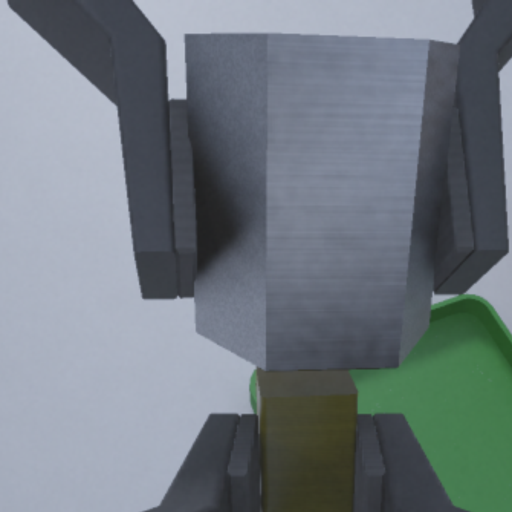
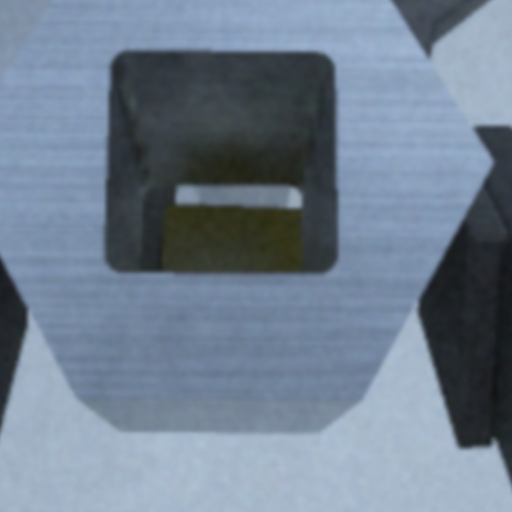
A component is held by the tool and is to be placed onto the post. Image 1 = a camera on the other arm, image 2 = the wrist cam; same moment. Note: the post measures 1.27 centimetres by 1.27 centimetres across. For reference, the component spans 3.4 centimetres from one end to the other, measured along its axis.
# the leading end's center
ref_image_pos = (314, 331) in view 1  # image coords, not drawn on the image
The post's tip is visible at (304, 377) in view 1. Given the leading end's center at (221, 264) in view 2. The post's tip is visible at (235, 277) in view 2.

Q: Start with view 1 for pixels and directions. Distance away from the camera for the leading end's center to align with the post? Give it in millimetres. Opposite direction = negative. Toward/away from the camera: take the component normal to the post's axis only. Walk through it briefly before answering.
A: Leading end at (314, 331), post at (304, 377)
Gap along the axis ≈ 6.5 mm
Pushed straight on, it lands at (314, 377)
Its miss has a component of 0.1 px closer to the camera
Scale that way ≈ 2.71 px/mm
Offset = 0.1 / 2.71 = 0.0 mm
So: 0.0
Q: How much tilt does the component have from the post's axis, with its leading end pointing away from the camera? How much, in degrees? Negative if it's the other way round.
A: 2
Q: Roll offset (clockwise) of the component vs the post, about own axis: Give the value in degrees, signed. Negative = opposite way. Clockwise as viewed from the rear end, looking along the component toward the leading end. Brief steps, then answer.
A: Across its leading end, its midline runs from (203, 333) to (421, 329)
Matched to the post, that would run from (203, 332) to (422, 330)
So it's rolled about 2° counterclockwise
So: -2
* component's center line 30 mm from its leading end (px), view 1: (324, 79)
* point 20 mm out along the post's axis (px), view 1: (305, 226)
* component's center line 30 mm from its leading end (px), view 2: (222, 176)
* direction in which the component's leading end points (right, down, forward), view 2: [-0.03, 0.26, 0.96]
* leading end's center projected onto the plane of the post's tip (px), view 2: (220, 275)
